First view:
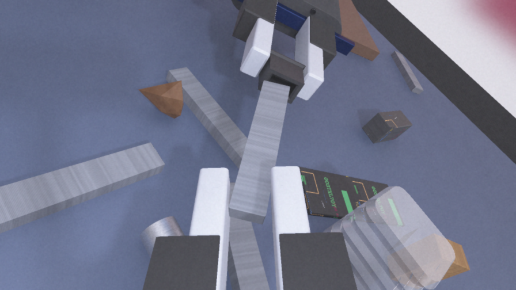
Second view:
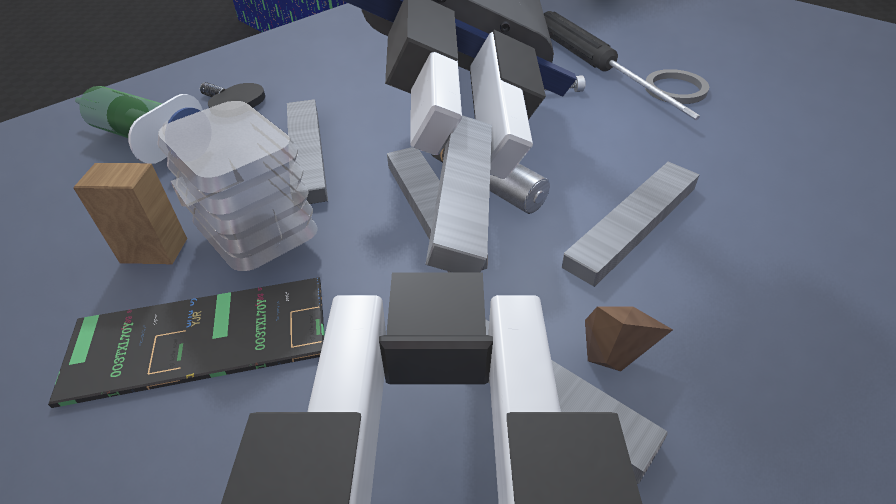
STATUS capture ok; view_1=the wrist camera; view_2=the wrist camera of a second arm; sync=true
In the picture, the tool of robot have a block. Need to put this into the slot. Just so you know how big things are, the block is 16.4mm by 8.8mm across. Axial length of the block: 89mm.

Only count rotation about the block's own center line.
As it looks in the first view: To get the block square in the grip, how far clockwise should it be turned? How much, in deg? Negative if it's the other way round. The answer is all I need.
-9.3
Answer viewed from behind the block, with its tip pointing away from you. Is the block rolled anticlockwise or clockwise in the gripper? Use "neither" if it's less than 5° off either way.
Clockwise
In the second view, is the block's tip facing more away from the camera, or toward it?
Toward
